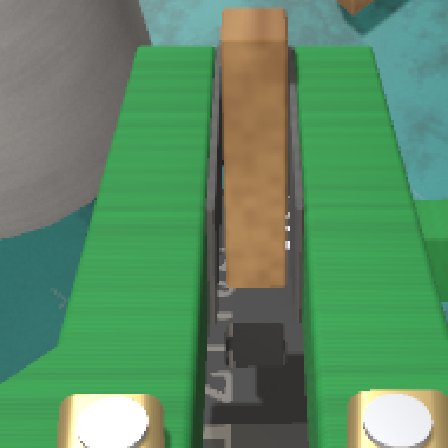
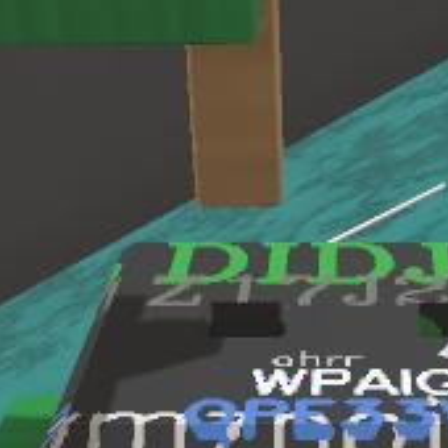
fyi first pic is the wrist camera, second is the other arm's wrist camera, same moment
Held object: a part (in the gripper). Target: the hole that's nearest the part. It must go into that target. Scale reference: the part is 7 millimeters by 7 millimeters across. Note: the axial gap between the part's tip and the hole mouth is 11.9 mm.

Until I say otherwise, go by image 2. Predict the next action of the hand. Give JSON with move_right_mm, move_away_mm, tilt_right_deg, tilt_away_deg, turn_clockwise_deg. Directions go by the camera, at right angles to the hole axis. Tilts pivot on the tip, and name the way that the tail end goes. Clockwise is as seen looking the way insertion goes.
{"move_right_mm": -0.1, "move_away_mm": 0.2, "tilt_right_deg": 0, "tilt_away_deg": 0, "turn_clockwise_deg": 0}

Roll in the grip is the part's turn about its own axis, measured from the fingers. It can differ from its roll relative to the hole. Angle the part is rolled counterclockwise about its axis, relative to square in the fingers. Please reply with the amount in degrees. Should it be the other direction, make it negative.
0
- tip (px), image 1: x=256, y=268
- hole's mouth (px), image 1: x=255, y=344
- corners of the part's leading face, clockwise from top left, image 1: x=227, y=249, x=285, y=249, x=286, y=288, x=226, y=289
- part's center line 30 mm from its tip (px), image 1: x=254, y=50
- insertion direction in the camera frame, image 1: [-0.01, 0.89, 0.46]
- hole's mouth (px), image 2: x=245, y=318
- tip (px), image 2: x=241, y=193
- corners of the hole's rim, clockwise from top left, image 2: x=207, y=301, x=288, y=301, x=285, y=337, x=199, y=337
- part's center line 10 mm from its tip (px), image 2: x=235, y=77
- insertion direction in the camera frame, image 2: [0.00, 0.89, 0.46]
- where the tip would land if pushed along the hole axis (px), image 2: x=246, y=319
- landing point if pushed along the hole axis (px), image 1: x=256, y=343
